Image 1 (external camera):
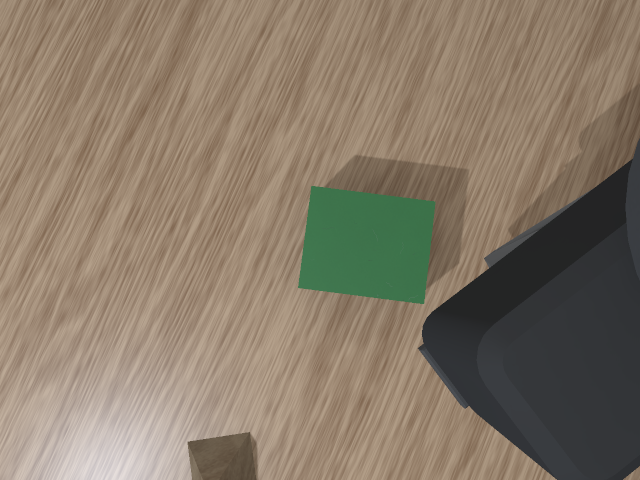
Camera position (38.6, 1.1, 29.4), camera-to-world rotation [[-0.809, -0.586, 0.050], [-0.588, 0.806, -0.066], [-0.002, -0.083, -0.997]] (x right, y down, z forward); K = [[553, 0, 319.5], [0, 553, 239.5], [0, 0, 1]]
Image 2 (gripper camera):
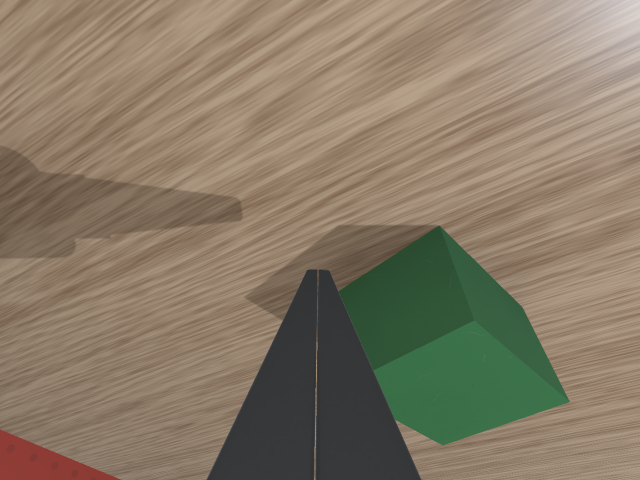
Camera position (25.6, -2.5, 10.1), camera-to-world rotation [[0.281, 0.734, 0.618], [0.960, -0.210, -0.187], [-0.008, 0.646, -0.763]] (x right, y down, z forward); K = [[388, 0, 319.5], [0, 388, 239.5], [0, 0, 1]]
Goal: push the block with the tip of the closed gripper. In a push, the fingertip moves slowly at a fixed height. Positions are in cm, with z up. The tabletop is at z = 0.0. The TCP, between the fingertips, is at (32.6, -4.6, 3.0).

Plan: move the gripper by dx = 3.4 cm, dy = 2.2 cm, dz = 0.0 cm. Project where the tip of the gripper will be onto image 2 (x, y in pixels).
(418, 339)

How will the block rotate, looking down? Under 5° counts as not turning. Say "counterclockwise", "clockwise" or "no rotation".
no rotation
